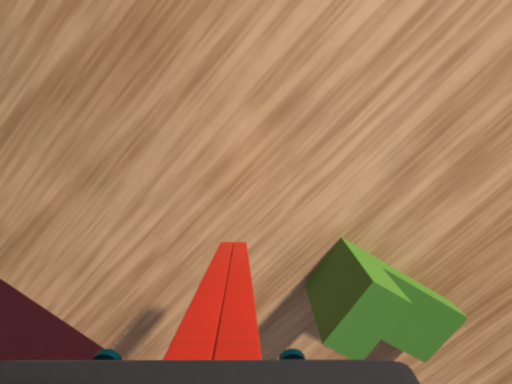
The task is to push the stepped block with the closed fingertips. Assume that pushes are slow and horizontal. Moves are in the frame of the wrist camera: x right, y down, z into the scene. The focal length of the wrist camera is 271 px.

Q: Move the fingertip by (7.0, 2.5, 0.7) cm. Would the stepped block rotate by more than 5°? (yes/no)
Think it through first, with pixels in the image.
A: The push goes from (233, 246) to (373, 292).
In the image, it goes mostly right.
The center of mass is at (375, 301). Projected to the push's height, it's at (397, 335).
The push's line passes above the center of mass.
Pushing right, above the center of mass, turns it clockwise.
Answer: yes
